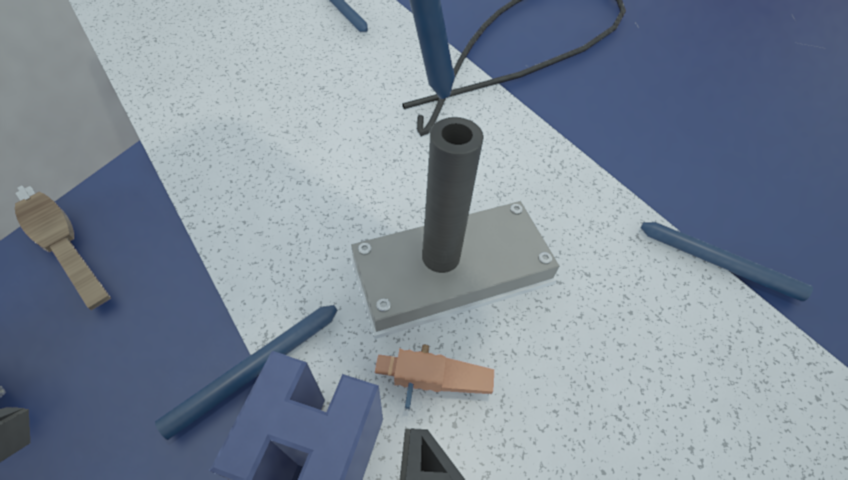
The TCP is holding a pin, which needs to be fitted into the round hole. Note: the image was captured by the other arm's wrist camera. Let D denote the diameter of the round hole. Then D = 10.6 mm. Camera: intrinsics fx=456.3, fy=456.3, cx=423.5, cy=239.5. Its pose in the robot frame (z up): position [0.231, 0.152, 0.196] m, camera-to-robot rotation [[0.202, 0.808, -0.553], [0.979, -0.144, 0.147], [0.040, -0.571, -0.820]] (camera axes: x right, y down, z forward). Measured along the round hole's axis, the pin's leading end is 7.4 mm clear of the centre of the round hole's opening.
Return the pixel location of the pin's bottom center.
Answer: [444, 96]
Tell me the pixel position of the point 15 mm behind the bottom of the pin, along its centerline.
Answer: [435, 51]
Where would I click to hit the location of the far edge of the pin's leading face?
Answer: [445, 94]
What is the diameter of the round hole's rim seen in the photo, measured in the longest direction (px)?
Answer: 32
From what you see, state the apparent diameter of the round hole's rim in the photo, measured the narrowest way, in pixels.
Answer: 22
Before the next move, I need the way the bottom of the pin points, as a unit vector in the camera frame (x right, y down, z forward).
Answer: [0.22, 0.75, 0.63]
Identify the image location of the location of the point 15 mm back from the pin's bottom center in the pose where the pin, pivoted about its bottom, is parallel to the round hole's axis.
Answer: [448, 55]
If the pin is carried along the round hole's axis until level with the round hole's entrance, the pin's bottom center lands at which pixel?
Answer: [443, 114]
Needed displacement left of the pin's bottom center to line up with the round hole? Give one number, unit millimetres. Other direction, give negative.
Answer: -5
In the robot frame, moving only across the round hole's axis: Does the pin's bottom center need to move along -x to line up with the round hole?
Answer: no
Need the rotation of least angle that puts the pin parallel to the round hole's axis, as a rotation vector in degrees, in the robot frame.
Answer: [-12, 18, 0]
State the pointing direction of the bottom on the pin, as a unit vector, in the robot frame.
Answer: [0.30, 0.20, -0.93]
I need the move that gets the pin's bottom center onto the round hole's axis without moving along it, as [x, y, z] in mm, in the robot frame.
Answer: [10.4, 2.4, 0.0]
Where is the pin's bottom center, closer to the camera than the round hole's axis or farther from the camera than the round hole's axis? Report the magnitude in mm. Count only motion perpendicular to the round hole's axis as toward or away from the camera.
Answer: 9 mm farther
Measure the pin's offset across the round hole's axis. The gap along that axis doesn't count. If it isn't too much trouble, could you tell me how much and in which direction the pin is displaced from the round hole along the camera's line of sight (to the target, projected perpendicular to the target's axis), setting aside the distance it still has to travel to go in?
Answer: 9 mm away from the camera
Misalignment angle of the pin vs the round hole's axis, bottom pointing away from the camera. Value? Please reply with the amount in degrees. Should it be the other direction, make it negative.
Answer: -14
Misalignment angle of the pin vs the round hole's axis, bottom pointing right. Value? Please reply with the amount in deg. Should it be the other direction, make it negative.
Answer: +17
